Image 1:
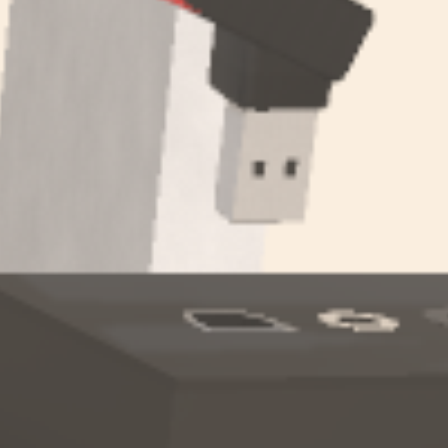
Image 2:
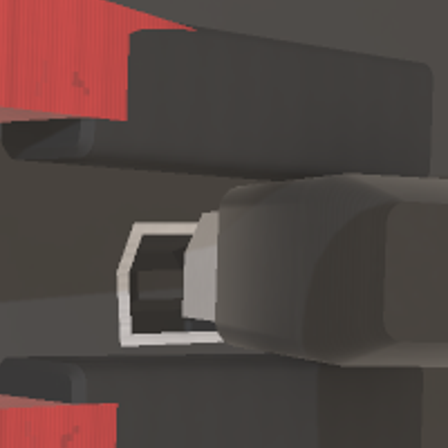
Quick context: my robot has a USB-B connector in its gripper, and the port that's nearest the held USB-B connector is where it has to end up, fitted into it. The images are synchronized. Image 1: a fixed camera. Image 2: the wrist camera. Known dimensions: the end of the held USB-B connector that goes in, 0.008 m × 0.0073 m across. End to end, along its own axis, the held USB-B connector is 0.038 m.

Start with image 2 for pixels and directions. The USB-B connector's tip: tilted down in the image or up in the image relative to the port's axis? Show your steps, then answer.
Tip at (238, 266)
30 mm back along its center line: (390, 271)
If it were straight, that would be at (408, 207)
The difference has a component of 54.3 px down in the image
At about 18.13 px/mm, that's 54.3 / 18.13 = 3.0 mm
Its tail end leans asin(3.0 / 30) = 6° that way, so its tip points up in the image
Answer: Up

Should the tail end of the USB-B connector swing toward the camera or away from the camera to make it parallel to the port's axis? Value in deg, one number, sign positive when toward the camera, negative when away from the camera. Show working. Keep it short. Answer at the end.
Tip at (238, 266)
30 mm back along its center line: (390, 271)
If it were straight, that would be at (408, 207)
The difference has a component of 36.4 px toward the camera
At about 16.52 px/mm, that's 36.4 / 16.52 = 2.2 mm
Its tail end leans asin(2.2 / 30) = 4° that way, so its tip points away from the camera
Answer: -4

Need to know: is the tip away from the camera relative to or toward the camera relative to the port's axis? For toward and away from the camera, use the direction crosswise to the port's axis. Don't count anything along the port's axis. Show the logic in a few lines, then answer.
Image 2: tip at (238, 266), port at (182, 283)
Image 1: tip at (253, 212), port at (234, 322)
Let g be the gap along the axis, d the offset away from image 2's camera, and s the offset downward in image 2
s ≈ 0.2 mm
In image 2 it looks 4.1 mm out along the axis: 0.3 g + 0.96 d = 4.1
In image 1 it looks 11.0 mm out along the axis: 0.98 g + 0.14 d - 0.13 s = 11.0
Solving: g = 11.1 mm, d = 0.8 mm
Answer: Away

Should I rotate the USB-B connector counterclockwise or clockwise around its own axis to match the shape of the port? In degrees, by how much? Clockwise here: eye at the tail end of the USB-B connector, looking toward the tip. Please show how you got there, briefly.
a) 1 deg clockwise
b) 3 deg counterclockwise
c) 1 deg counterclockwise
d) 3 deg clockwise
Across its tip, its midline runs from (237, 317) to (240, 214)
Matched to the port, that would run from (240, 317) to (237, 214)
So it's rolled about 3° clockwise
Answer: b
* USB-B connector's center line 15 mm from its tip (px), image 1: (271, 68)
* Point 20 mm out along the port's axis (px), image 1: (254, 124)
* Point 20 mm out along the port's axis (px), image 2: (267, 252)
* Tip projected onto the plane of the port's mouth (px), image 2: (193, 281)
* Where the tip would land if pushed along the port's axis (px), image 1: (242, 322)

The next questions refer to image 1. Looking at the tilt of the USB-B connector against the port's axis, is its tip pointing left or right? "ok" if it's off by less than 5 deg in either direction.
ok
